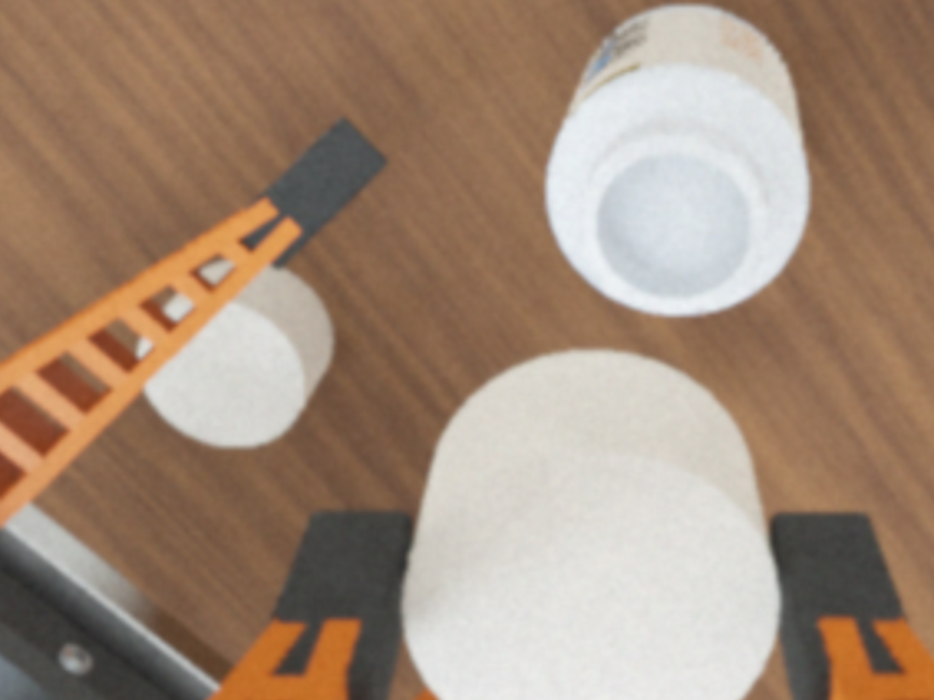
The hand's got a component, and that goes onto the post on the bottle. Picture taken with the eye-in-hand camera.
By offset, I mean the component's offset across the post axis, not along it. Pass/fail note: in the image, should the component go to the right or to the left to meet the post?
To the right

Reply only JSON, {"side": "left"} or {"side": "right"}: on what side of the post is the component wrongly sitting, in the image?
{"side": "left"}

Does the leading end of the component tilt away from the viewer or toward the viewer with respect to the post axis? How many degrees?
3 degrees away

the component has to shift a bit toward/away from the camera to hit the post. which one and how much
toward, 4.7 mm

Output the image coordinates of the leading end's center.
[592, 495]

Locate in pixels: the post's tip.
[673, 228]

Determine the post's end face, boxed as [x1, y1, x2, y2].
[581, 140, 765, 310]

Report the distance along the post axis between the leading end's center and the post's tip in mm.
68.7 mm

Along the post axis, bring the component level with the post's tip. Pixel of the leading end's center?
[635, 250]

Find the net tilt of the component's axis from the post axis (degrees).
6
